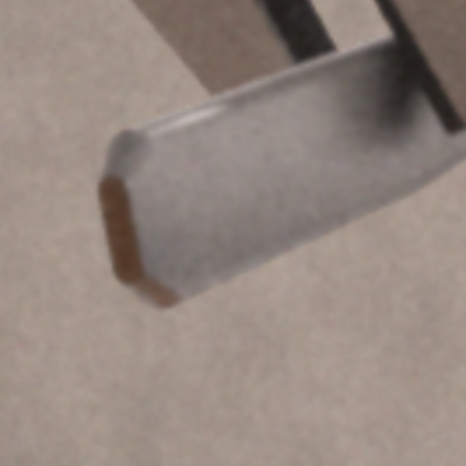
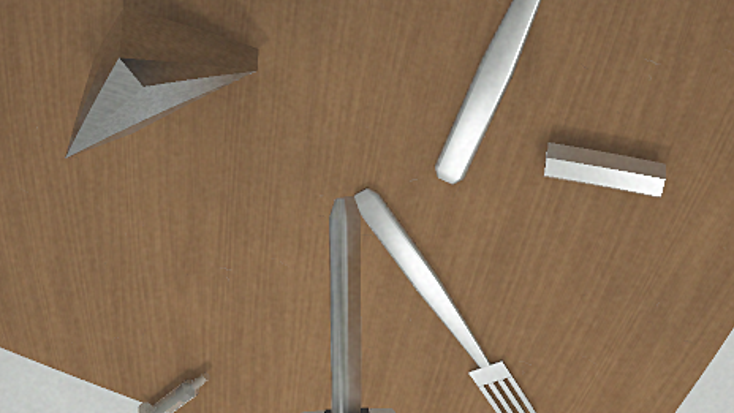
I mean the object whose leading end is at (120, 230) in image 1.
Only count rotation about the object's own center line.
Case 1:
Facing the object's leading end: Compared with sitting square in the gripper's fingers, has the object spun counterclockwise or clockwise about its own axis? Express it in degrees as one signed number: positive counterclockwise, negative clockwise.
-19
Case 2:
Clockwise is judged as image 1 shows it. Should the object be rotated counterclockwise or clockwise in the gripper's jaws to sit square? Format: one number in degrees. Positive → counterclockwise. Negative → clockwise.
19
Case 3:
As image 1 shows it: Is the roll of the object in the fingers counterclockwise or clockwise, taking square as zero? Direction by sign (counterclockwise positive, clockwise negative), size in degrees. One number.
-19
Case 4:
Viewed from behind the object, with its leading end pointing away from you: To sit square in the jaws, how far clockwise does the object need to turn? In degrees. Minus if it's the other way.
19
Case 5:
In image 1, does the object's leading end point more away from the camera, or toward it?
toward
